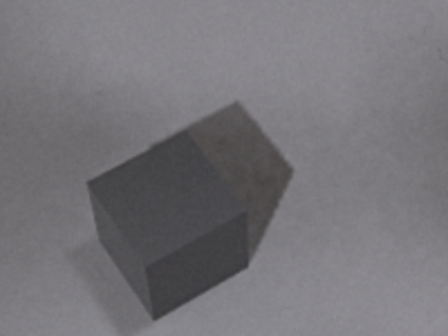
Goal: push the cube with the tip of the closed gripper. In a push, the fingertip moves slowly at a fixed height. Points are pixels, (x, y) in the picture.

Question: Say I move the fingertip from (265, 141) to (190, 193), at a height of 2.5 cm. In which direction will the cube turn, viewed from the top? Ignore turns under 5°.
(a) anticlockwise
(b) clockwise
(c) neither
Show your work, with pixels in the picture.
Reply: In the picture, it goes mostly left.
The center of mass is at (169, 226). Projected to the push's height, it's at (167, 206).
The push's line passes through the center of mass.
Pushing left, through the center of mass, slides it with almost no turn.
Answer: c
